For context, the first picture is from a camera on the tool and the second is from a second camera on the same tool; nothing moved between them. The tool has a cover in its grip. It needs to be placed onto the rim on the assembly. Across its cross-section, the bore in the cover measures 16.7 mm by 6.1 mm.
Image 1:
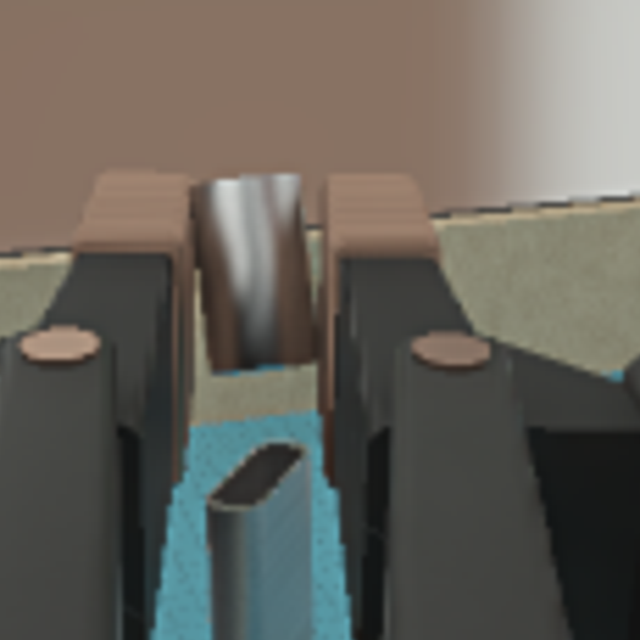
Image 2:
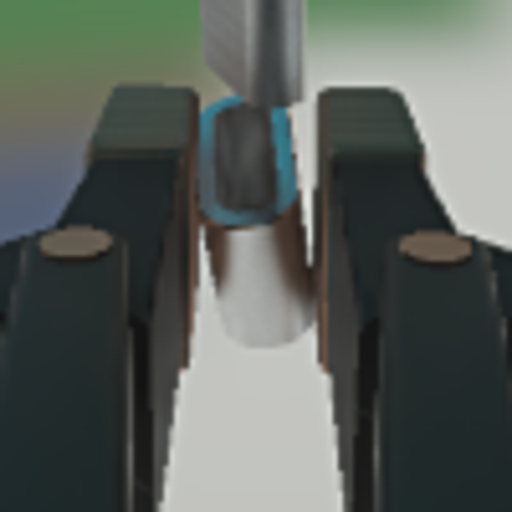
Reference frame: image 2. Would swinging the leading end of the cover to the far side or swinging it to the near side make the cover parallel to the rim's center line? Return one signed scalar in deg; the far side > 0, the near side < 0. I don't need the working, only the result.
14

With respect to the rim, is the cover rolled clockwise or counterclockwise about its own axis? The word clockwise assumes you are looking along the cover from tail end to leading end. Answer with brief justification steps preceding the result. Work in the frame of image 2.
Across its leading end, its midline runs from [194, 161] to [294, 148]
Matched to the rim, that would run from [197, 172] to [290, 138]
So it's rolled about 19° counterclockwise
Answer: counterclockwise

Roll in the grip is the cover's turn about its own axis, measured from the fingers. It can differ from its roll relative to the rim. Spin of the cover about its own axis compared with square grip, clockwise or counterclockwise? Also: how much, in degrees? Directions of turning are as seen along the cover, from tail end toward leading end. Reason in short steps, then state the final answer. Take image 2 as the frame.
Across its leading end, its midline runs from [194, 161] to [294, 148]
Square in the fingers, that would run from [194, 159] to [295, 150]
So it's rolled about 4° clockwise
Answer: 4° clockwise

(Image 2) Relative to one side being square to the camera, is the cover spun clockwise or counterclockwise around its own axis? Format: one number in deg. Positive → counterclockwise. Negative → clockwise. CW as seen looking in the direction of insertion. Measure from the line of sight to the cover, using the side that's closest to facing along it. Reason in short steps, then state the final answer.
Across its leading end, its midline runs from [194, 161] to [294, 148]
Square to the camera, that would run from [194, 163] to [294, 146]
So it's rolled about 3° counterclockwise
Answer: 3

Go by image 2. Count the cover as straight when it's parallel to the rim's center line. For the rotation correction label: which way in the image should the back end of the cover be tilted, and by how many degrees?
Left, 6°
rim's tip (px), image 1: [259, 473]
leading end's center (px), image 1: [268, 362]
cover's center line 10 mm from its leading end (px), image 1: [254, 252]
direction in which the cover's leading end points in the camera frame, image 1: [0.12, 0.99, -0.06]
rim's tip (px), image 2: [252, 76]
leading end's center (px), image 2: [244, 155]
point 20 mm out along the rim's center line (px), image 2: [258, 267]
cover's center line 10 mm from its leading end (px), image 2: [257, 230]
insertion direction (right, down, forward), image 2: [-0.03, -0.92, -0.39]
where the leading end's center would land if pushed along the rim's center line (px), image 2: [241, 65]
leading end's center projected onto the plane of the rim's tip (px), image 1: [271, 459]
